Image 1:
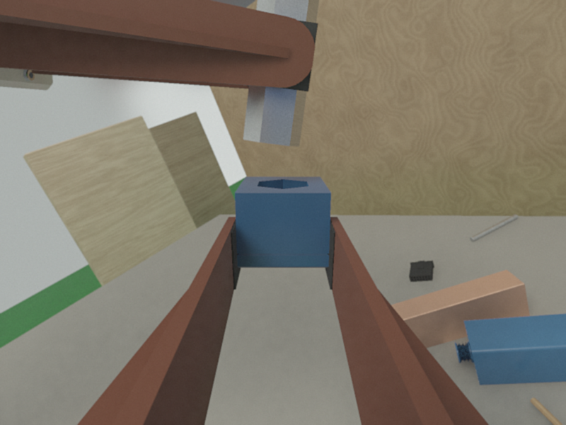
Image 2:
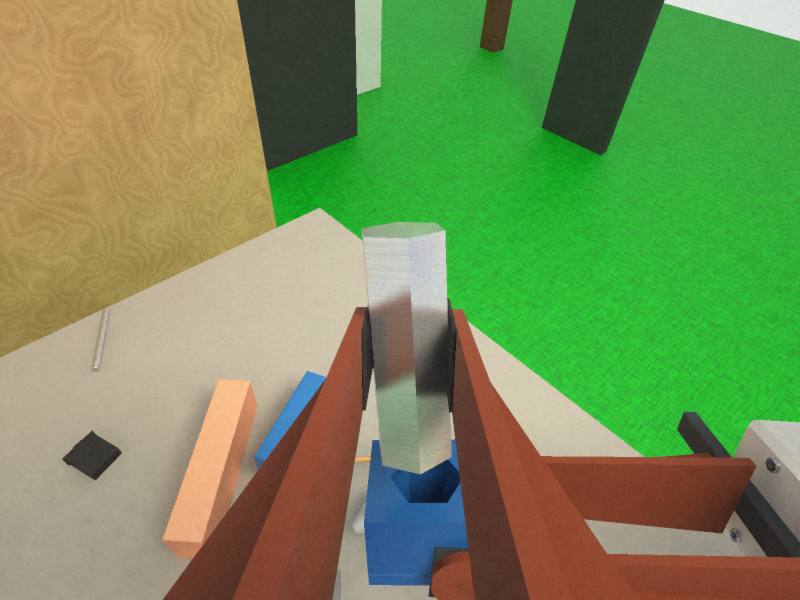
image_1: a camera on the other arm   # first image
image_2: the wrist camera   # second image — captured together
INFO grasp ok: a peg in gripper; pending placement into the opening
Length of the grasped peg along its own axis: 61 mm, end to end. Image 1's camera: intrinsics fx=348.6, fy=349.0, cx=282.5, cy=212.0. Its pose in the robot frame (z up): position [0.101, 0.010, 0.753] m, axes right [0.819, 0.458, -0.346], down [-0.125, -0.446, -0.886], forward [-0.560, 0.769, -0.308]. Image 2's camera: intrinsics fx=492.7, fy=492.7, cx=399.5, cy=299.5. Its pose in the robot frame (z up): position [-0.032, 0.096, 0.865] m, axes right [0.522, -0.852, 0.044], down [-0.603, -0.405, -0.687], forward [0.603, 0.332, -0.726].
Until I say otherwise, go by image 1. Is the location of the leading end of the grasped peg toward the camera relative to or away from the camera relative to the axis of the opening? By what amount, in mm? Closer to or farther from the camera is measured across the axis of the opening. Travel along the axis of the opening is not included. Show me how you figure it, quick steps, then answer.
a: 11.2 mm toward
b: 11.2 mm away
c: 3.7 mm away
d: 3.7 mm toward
Image 1: tip at [271, 143], opening at [282, 183]
Image 2: tip at [414, 449], opening at [426, 477]
Let g be the gap along the axis, d the offset away from image 1's camera, and s the offset to the right in image 1
s ≈ -4.2 mm
In image 1 it looks 15.4 mm out along the axis: 0.99 g + 0.17 d = 15.4
In image 2 it looks -3.5 mm across the axis (right is positive): -1.0 d - 0.04 s = -3.5
Solving: g = 14.9 mm, d = 3.7 mm
=> c
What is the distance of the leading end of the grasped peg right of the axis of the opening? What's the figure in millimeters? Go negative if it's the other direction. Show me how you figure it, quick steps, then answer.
Tip at [271, 143], opening at [282, 183]
Gap along the axis ≈ 15.0 mm
Pushed straight in, it lands at [272, 182]
Its miss has a component of 11.0 px left
Scale that way ≈ 2.6 px/mm
Offset = 11.0 / 2.6 = 4.2 mm
=> -4.2
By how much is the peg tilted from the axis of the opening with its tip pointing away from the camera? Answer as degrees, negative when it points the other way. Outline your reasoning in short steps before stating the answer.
Tip at [271, 143]
30 mm back along its center line: [281, 59]
If it were straight, that would be at [271, 57]
The difference has a component of 0.5 px away from the camera
At about 0.49 px/mm, that's 0.5 / 0.49 = 1.0 mm
Its back end leans asin(1.0 / 30) = 2° that way, so its tip points toward the camera
=> -2
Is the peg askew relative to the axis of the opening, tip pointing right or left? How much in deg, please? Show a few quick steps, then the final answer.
Tip at [271, 143]
30 mm back along its center line: [281, 59]
If it were straight, that would be at [271, 57]
The difference has a component of 10.7 px right
At about 2.78 px/mm, that's 10.7 / 2.78 = 3.8 mm
Its back end leans asin(3.8 / 30) = 7° that way, so its tip points left
=> Left, 7°
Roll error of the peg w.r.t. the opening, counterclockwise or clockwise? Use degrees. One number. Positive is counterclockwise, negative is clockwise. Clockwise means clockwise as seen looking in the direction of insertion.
-22
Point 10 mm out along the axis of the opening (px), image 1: [282, 157]
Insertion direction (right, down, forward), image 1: [0.00, 0.97, 0.25]
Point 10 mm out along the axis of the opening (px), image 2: [426, 451]
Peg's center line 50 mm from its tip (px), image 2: [404, 275]
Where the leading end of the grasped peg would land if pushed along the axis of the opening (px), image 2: [414, 488]
